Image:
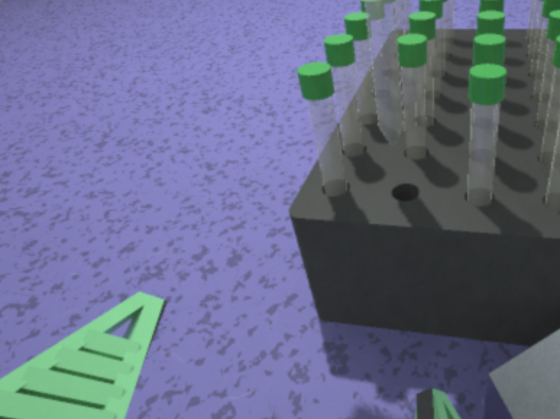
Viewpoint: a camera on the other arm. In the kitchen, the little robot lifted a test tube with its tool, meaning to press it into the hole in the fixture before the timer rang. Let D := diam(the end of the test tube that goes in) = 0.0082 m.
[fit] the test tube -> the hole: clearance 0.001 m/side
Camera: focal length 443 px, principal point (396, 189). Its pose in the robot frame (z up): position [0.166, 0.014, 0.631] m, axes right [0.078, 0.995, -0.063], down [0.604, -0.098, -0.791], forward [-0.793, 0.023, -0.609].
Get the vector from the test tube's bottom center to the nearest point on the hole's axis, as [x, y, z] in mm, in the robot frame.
[5.0, 3.0, 0.0]
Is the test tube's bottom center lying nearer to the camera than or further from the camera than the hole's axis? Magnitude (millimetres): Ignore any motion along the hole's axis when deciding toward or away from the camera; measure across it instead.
4.9 mm further
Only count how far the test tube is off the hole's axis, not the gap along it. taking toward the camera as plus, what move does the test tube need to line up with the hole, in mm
+4.9 mm
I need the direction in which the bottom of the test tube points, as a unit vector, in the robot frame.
[-0.03, 0.01, -1.00]
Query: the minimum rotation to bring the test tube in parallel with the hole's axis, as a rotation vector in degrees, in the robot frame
[-1, -2, 0]
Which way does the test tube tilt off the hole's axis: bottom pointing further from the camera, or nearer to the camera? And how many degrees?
2 degrees further
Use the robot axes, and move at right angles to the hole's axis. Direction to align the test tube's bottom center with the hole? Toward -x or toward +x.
+x
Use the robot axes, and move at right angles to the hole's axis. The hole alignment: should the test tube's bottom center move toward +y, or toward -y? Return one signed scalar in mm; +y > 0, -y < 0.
3.0
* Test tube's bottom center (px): (392, 143)
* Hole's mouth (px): (405, 192)
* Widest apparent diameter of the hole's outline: 29 px
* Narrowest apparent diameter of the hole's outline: 18 px
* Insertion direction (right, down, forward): [0.06, 0.79, 0.61]
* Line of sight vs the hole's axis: 52 degrees
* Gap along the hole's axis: 17.5 mm
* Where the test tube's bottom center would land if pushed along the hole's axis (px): (396, 184)
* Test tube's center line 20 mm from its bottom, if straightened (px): (388, 89)
